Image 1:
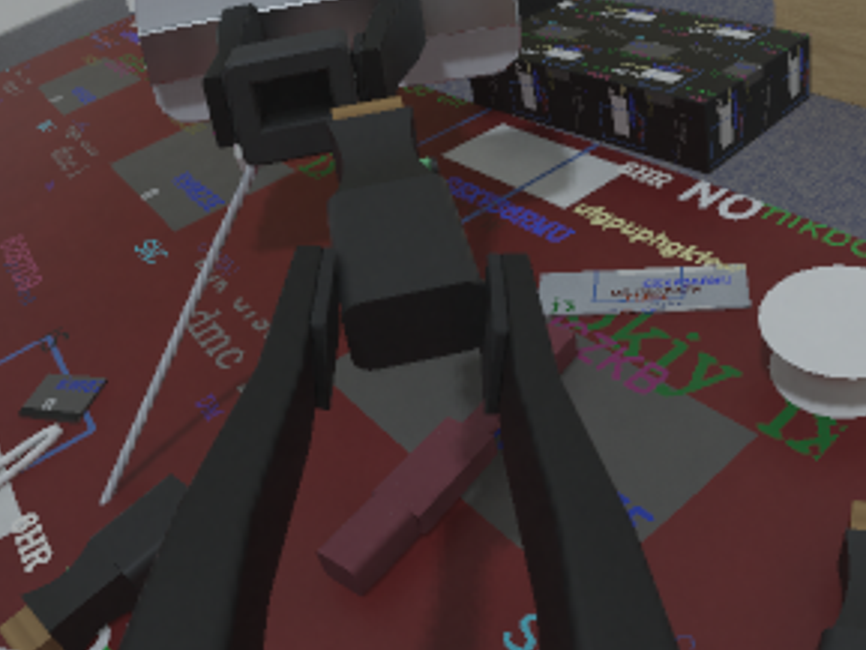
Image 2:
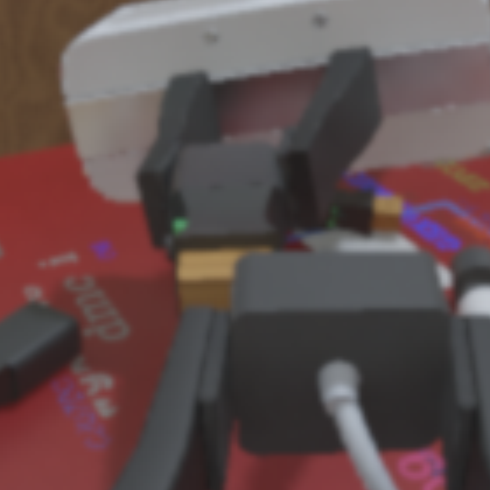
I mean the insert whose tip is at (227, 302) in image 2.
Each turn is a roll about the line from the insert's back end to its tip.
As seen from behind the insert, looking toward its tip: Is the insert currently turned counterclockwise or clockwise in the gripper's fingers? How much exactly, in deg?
counterclockwise, 9°
